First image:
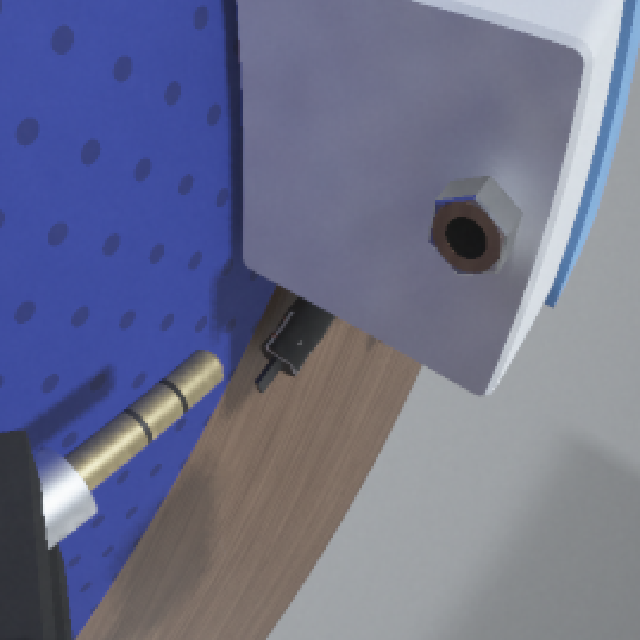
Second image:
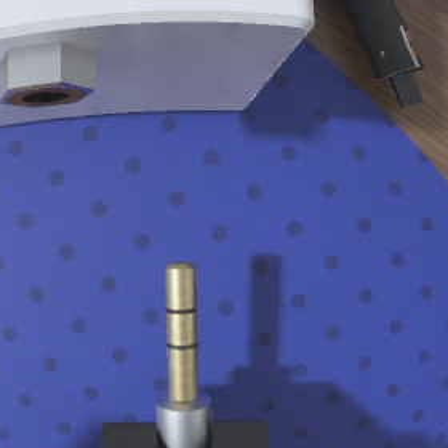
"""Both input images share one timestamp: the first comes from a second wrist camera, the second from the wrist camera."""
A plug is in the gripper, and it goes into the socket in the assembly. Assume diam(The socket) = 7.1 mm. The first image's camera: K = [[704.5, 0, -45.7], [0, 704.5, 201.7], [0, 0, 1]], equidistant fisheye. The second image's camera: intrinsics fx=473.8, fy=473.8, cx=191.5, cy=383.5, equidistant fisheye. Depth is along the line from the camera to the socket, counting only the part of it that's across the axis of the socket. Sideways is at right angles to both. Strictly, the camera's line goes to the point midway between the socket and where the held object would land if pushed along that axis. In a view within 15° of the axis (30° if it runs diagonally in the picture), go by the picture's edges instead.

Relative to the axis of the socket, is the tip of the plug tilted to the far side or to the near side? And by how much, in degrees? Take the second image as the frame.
0°

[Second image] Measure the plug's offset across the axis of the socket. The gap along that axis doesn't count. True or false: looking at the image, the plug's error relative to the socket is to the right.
True

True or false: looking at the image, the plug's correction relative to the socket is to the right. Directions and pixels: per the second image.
False

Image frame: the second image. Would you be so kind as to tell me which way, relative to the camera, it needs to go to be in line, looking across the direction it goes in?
Toward the camera

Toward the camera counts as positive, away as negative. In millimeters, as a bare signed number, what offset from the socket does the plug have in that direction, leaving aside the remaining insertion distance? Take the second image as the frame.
-24.3

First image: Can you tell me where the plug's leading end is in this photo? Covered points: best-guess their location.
[212, 362]

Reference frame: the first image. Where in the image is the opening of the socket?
[466, 238]

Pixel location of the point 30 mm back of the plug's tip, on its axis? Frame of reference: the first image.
[67, 480]

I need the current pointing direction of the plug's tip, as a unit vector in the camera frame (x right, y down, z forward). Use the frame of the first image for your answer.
[0.81, -0.47, 0.35]

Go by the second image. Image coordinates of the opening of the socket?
[45, 97]

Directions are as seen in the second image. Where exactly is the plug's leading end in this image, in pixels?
[180, 263]

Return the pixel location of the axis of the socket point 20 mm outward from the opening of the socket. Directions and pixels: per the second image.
[50, 228]

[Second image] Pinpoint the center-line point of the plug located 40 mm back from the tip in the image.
[184, 440]

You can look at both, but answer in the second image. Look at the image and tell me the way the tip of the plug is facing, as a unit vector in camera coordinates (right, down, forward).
[-0.02, -0.93, -0.36]

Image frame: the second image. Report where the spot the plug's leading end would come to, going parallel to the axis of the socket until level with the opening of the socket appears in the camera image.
[177, 119]

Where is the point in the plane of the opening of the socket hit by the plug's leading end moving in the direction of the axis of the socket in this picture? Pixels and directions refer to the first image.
[315, 266]

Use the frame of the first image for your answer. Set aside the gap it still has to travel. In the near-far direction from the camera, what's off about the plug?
It's too far from the camera.

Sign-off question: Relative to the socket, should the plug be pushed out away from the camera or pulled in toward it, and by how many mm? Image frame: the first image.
In toward the camera, 28.7 mm
